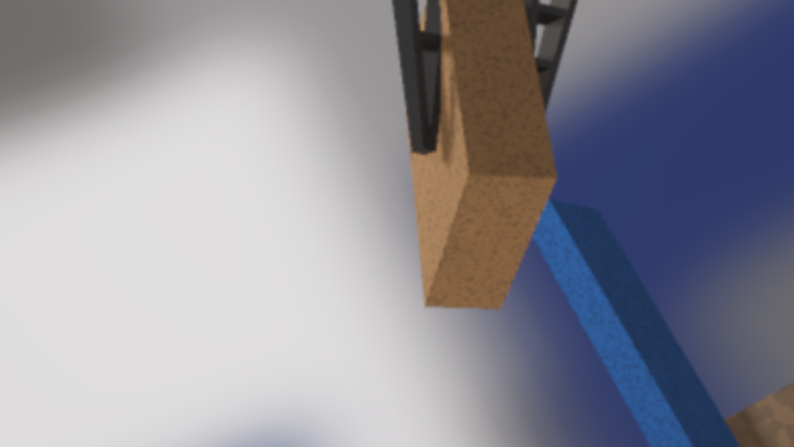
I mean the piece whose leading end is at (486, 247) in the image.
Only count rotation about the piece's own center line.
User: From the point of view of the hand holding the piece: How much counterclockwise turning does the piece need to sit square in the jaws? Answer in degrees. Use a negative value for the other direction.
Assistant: 17
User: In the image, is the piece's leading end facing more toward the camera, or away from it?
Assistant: Toward
